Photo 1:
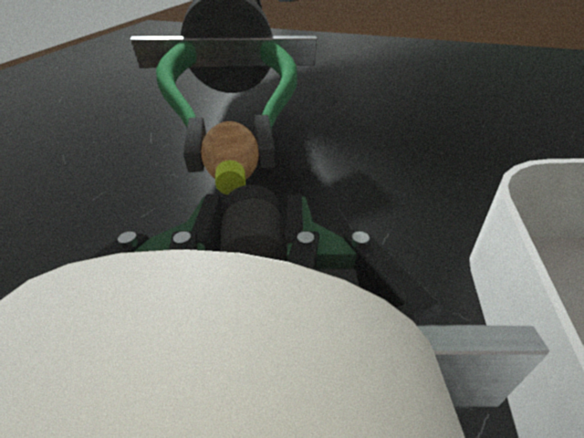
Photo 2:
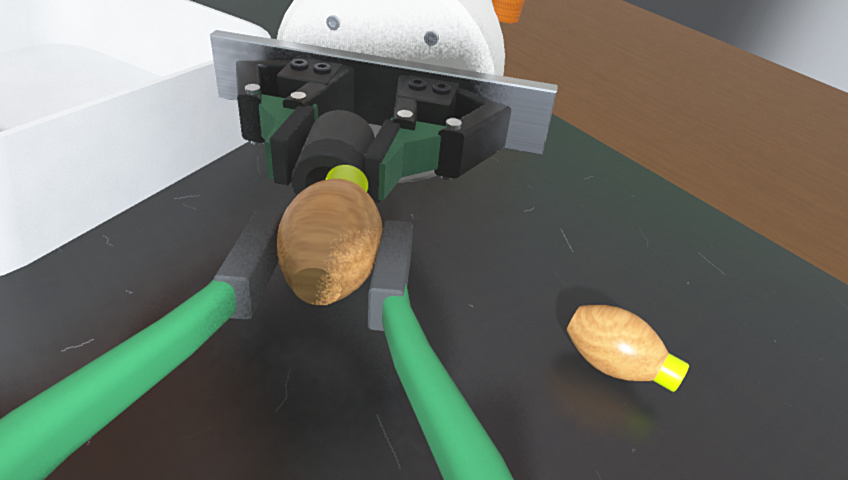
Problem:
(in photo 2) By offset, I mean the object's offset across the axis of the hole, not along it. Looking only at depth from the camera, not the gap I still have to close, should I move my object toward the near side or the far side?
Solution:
Toward the far side.

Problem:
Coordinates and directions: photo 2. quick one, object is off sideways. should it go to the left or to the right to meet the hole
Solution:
to the left
